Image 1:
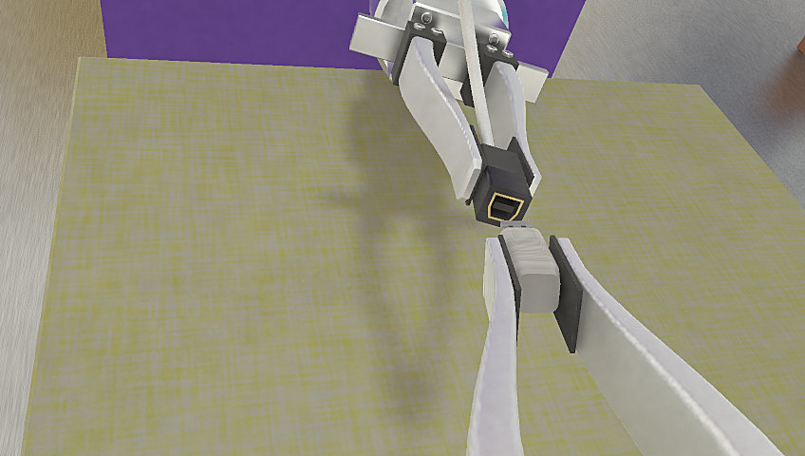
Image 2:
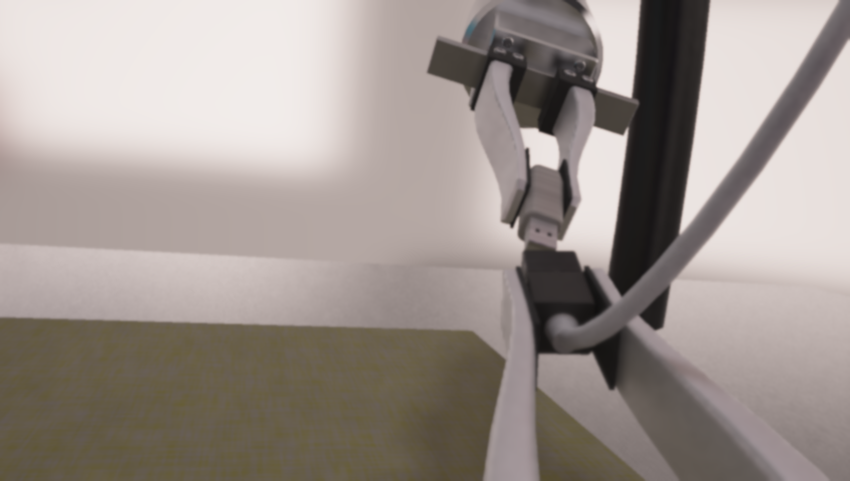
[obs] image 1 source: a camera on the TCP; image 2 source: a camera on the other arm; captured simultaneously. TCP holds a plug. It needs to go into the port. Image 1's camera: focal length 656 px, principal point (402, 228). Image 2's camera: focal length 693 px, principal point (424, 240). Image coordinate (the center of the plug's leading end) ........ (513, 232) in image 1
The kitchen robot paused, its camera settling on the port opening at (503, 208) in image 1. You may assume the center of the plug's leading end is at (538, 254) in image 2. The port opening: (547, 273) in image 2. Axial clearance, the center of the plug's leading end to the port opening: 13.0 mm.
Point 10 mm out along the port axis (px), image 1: (508, 226)
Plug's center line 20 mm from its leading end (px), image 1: (523, 257)
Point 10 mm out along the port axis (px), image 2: (544, 258)
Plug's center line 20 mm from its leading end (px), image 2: (540, 216)
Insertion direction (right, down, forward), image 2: [-0.06, 0.36, -0.93]
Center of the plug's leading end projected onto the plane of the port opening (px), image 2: (542, 273)
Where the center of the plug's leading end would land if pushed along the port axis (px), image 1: (507, 209)

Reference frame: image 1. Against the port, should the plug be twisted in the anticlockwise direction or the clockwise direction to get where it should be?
clockwise

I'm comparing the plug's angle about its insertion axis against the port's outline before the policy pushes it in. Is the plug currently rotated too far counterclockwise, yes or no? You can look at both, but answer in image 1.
Yes.

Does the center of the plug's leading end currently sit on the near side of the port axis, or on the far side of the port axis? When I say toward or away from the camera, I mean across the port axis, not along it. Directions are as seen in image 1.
Far side

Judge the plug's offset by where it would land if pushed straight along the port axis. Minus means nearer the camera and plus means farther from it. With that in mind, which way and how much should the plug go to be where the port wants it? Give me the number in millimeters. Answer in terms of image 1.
-1 mm

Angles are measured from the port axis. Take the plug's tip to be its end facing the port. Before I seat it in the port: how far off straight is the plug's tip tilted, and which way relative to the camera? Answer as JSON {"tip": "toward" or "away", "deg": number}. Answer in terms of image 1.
{"tip": "away", "deg": 14}
